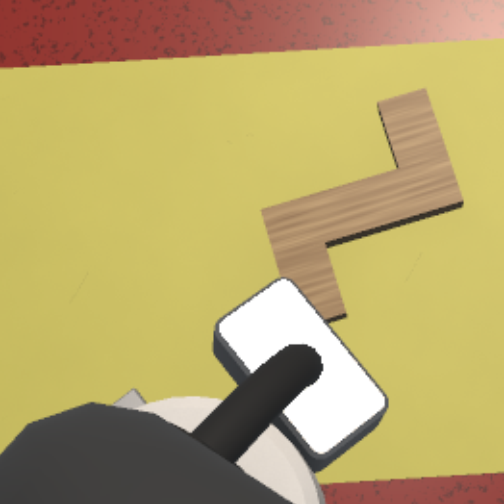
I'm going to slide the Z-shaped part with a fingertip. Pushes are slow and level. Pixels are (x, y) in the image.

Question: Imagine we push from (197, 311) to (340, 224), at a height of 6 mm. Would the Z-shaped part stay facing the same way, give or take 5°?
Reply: Yes
